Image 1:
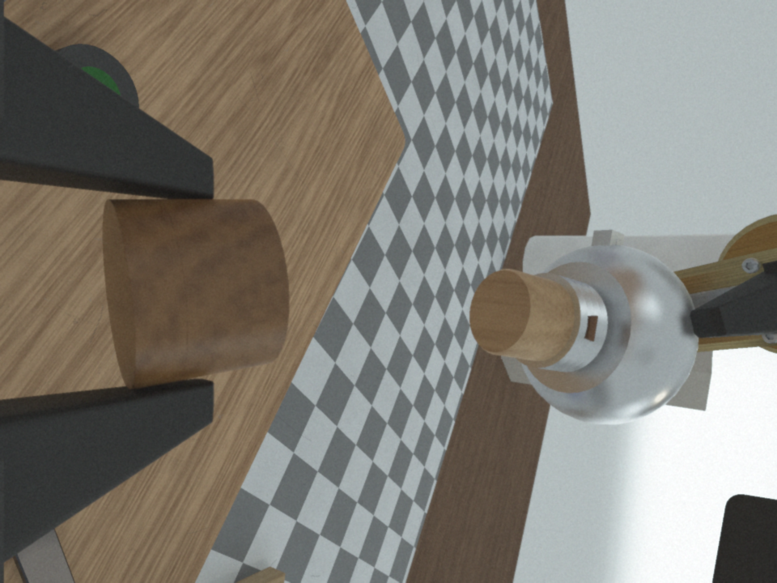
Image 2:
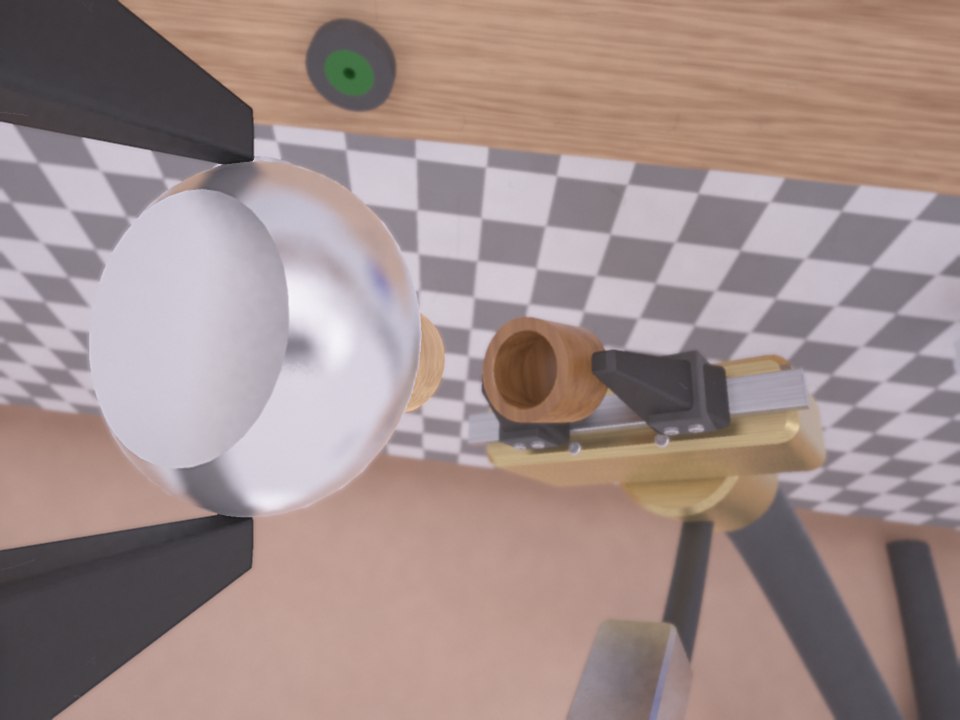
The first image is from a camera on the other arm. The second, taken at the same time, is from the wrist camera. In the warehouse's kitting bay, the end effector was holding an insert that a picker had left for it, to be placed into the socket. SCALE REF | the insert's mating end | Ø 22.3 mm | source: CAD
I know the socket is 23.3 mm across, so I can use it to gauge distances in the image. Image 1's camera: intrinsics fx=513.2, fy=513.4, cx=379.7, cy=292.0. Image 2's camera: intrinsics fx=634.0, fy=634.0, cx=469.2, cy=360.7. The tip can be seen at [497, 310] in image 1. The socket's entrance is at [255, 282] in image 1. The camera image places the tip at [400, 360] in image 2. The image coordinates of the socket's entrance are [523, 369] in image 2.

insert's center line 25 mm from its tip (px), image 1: [561, 324]
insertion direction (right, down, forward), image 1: [-0.83, 0.10, -0.55]
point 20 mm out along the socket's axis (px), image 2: [479, 365]
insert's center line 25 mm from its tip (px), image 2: [326, 349]
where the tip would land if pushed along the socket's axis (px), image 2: [560, 375]
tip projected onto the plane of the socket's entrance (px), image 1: [269, 350]

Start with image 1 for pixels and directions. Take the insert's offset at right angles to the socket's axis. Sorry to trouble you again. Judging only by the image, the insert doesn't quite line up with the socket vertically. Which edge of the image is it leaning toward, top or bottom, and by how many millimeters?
Bottom, 13 mm

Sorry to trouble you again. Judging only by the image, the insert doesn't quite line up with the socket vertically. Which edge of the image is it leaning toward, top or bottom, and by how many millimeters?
Bottom, 13 mm

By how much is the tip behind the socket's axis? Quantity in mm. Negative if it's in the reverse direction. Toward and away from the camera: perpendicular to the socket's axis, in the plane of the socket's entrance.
-3

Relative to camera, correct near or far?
Far

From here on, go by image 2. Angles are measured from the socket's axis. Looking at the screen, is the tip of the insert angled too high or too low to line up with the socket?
Too low

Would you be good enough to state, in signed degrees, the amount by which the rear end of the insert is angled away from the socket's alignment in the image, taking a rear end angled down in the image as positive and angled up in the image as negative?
-2°
